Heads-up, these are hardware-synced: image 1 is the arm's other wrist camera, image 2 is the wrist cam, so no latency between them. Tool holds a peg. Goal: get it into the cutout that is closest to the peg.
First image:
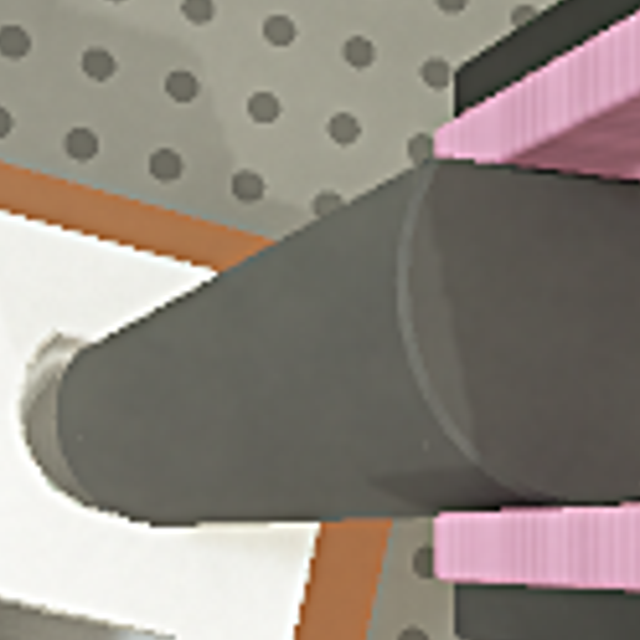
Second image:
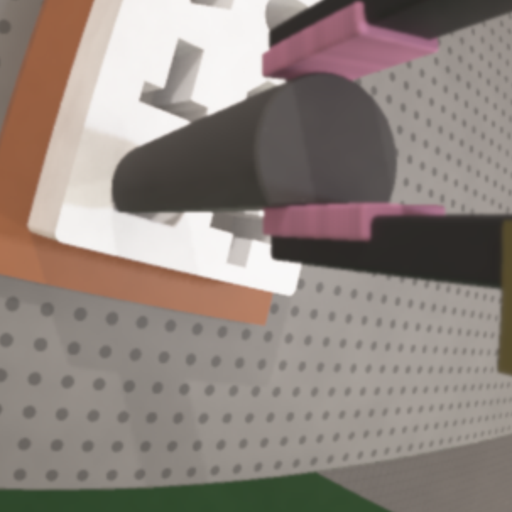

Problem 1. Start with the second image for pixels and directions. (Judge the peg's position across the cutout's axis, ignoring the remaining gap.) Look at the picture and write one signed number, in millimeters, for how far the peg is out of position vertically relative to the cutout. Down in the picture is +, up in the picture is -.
-3 mm
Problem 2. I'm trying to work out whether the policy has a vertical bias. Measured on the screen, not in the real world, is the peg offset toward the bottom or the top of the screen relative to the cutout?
Top
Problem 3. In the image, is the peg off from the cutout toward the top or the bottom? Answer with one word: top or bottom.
top
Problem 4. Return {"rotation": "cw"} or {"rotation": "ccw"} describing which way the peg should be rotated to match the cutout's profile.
{"rotation": "cw"}
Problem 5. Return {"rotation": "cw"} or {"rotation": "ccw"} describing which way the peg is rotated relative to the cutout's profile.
{"rotation": "ccw"}
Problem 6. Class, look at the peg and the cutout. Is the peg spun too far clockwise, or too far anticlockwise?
anticlockwise
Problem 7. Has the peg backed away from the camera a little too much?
No
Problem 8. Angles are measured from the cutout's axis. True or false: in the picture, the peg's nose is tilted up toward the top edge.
False
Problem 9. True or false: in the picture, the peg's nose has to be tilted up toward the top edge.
True
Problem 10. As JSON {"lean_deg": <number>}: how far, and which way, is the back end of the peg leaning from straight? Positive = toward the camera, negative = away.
{"lean_deg": 11.7}
